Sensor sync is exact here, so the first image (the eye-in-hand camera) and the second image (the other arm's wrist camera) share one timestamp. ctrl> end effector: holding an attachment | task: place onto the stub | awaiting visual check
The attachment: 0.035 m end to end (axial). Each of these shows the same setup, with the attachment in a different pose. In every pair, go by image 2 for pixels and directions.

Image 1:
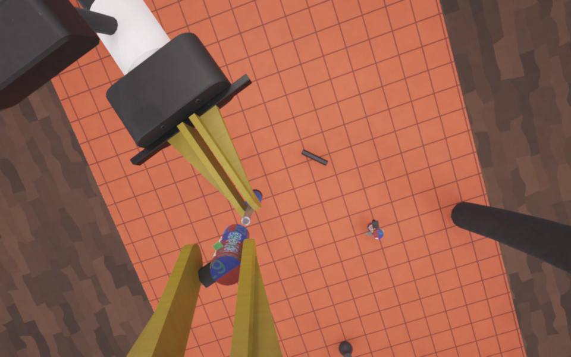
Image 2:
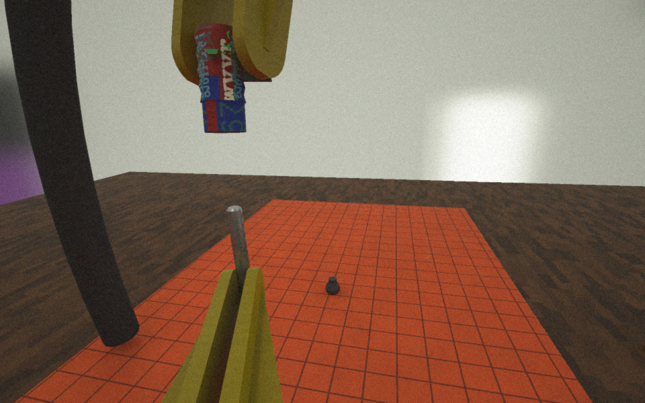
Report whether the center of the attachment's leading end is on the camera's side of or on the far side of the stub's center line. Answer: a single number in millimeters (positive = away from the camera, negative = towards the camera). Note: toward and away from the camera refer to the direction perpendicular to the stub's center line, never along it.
-1
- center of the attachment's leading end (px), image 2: (225, 132)
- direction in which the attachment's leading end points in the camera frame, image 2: [0.02, 0.98, 0.18]

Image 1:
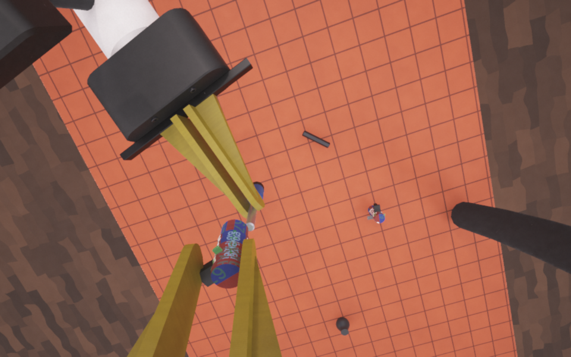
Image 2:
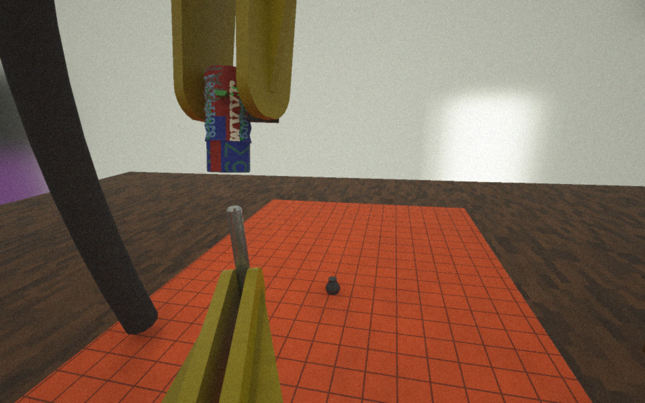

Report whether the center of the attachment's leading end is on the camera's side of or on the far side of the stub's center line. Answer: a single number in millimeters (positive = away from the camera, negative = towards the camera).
-9
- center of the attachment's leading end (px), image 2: (228, 172)
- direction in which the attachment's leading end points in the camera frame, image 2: [-0.02, 0.99, 0.11]

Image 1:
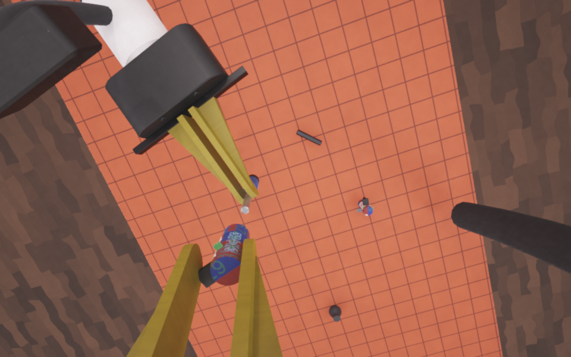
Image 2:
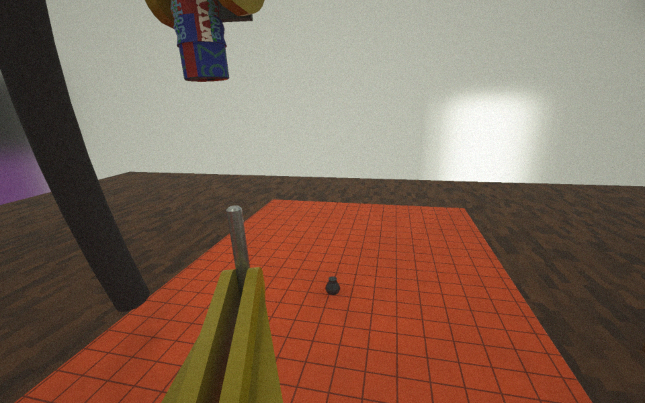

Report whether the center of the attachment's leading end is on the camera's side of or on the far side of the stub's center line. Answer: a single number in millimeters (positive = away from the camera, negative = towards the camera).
-2
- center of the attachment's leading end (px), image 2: (207, 79)
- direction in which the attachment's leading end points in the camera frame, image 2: [0.06, 0.96, 0.27]

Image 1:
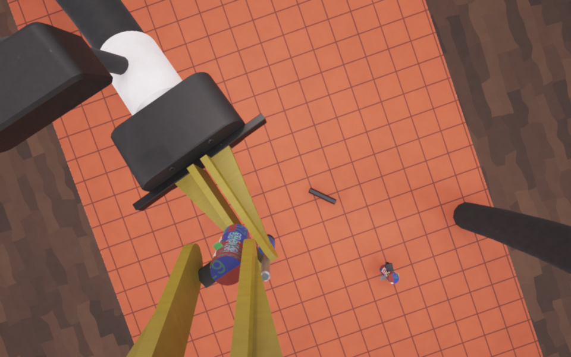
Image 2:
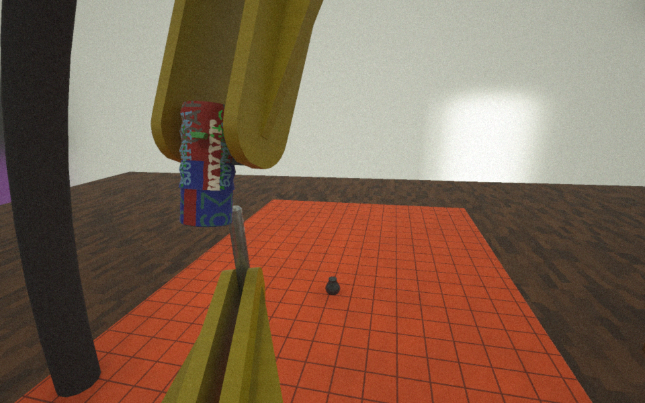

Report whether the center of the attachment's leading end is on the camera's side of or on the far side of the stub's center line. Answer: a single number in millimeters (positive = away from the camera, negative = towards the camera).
-28
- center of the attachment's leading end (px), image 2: (206, 222)
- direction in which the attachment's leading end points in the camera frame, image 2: [-0.06, 0.99, 0.09]

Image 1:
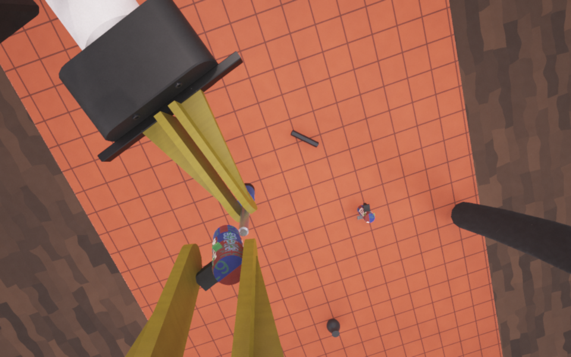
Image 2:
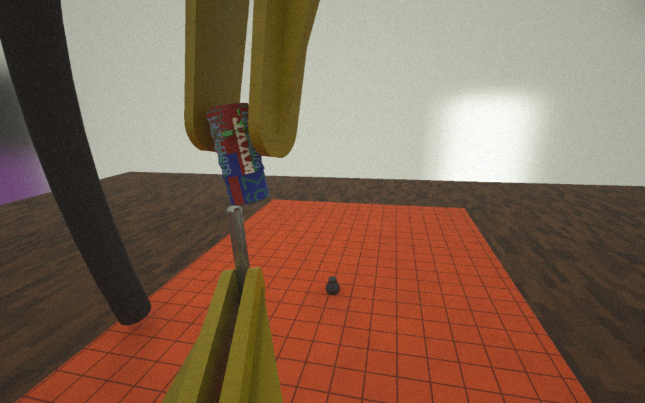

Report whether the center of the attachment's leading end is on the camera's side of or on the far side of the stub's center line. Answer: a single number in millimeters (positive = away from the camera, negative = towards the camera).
-6
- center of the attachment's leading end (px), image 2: (250, 199)
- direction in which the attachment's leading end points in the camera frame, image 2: [0.19, 0.96, 0.21]
